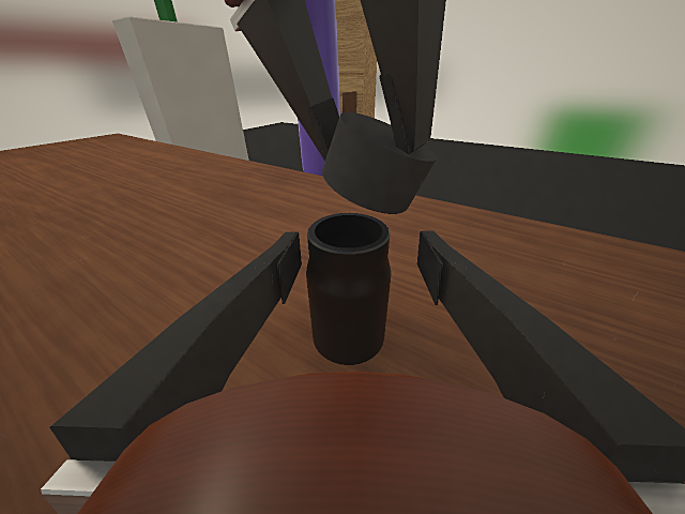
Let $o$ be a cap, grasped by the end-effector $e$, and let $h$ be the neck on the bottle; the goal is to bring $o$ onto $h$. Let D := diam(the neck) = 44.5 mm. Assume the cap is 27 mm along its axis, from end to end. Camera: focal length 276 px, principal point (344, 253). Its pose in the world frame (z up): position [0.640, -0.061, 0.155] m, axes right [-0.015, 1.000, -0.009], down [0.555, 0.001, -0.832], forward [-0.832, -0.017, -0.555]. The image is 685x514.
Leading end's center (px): (366, 186)
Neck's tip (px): (348, 229)
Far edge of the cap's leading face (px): (366, 169)
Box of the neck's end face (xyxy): [308, 212, 388, 251]
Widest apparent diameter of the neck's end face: 79 px
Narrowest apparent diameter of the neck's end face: 39 px
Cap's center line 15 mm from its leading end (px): (378, 160)
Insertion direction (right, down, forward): [0.01, 0.83, 0.56]
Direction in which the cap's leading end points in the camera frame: [-0.34, 0.73, 0.59]
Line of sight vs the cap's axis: 68°
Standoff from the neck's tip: 21 mm
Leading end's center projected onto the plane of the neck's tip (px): (365, 221)
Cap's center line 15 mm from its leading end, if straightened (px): (367, 157)
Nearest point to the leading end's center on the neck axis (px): (348, 193)
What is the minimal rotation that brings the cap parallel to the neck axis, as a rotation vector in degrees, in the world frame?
[21, -5, 0]
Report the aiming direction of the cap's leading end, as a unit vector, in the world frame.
[-0.08, -0.35, -0.93]
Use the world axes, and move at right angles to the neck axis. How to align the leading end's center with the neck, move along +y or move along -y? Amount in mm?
9 mm -y
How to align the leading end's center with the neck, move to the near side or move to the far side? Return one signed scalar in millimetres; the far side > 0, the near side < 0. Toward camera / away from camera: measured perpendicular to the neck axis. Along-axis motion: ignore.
-10
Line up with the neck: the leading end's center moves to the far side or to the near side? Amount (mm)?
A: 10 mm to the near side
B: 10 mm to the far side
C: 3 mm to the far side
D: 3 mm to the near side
A
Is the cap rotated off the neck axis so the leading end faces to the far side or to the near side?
Far side
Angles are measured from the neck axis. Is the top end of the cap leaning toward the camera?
Yes
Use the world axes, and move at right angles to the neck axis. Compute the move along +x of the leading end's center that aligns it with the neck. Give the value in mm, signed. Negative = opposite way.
9
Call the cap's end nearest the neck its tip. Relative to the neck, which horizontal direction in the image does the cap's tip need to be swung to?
Right
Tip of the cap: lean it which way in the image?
Right
